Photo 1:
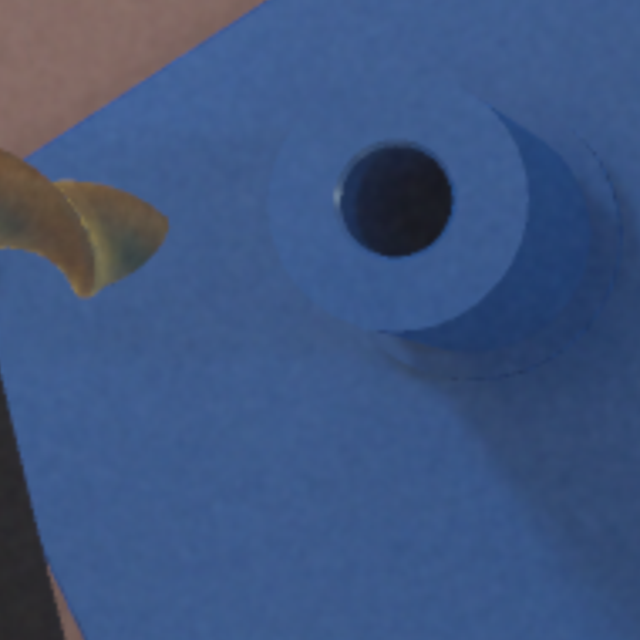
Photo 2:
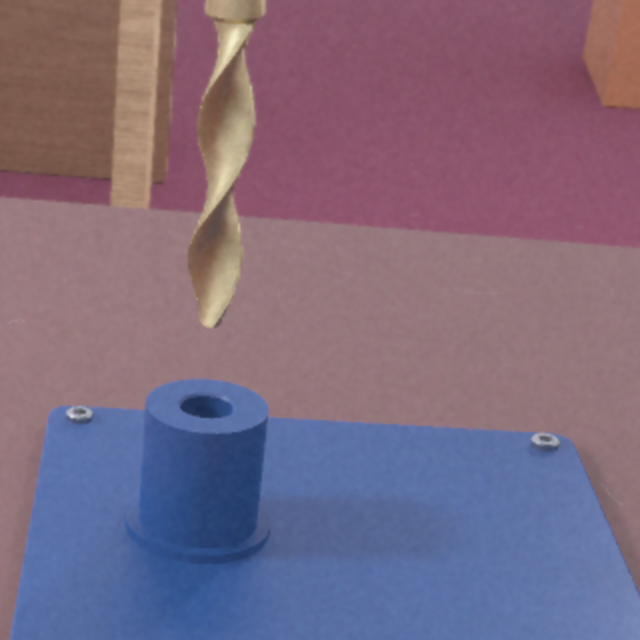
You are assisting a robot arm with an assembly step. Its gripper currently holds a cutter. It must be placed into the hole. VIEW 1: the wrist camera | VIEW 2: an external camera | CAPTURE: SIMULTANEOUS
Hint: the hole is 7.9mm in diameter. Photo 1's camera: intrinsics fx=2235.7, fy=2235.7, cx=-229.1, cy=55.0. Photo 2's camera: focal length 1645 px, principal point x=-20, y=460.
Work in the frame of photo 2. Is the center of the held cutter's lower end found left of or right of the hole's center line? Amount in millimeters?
left, 0.6 mm
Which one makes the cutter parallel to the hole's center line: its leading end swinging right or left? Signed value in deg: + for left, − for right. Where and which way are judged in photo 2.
0
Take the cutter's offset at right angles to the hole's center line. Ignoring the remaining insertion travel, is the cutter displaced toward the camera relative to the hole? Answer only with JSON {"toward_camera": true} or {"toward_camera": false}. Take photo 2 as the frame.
{"toward_camera": true}
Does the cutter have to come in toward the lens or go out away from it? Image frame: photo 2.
out
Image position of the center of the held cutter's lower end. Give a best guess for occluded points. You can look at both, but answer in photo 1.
x=122, y=250
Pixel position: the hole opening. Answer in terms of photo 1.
x=394, y=200
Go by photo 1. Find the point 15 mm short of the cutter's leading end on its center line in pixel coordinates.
x=23, y=221
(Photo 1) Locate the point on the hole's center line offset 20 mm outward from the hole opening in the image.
x=300, y=158
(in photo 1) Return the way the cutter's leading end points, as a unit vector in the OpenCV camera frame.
[0.52, 0.19, 0.83]
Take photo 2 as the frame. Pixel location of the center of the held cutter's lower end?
x=210, y=317
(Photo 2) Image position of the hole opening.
x=206, y=405
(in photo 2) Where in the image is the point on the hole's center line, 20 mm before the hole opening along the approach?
x=217, y=280
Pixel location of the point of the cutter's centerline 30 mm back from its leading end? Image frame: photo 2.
x=227, y=100
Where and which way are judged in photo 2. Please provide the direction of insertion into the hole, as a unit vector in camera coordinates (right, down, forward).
[-0.01, 0.88, 0.47]
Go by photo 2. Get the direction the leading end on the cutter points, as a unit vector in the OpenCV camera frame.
[-0.01, 0.88, 0.47]
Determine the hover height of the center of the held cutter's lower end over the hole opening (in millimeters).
19.8 mm
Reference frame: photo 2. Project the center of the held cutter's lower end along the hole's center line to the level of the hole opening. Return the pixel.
x=199, y=445
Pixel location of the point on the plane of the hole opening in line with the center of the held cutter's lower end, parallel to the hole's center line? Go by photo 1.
x=230, y=281
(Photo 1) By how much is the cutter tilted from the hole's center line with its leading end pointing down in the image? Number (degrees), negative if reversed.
0
